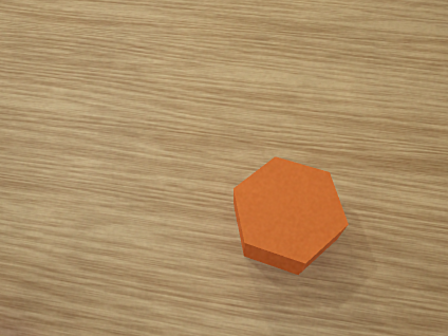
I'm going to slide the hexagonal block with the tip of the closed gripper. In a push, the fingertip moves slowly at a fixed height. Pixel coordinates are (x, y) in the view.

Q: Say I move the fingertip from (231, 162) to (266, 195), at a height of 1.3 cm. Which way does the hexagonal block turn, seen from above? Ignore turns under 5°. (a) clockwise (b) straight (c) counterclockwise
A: b
